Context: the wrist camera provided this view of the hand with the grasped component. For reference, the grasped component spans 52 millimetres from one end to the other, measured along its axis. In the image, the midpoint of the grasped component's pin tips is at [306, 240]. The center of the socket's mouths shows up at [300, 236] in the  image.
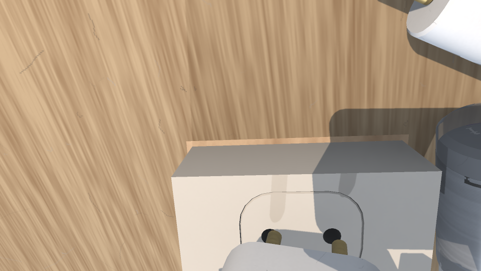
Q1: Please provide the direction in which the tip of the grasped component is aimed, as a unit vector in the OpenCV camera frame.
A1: [0.23, -0.32, 0.92]
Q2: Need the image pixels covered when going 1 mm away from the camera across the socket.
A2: 2.8
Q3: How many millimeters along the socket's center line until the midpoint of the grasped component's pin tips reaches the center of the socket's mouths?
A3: 3 mm
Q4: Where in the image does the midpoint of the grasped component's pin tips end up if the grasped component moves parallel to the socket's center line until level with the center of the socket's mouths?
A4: [305, 233]
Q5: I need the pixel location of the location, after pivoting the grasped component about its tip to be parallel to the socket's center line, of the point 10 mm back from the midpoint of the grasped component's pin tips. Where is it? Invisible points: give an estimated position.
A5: [310, 261]
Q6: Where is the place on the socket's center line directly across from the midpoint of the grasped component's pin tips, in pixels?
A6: [301, 242]
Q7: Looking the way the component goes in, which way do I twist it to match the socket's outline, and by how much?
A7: Counterclockwise, 4°
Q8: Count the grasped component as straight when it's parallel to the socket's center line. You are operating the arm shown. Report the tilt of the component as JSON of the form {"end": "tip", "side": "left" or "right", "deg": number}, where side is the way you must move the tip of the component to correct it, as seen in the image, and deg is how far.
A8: {"end": "tip", "side": "left", "deg": 10}
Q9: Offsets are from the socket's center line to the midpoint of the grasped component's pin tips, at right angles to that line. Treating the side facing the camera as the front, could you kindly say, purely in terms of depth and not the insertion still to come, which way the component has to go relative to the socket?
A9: Toward the back
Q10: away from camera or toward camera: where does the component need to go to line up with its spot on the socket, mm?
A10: away from camera, 1 mm
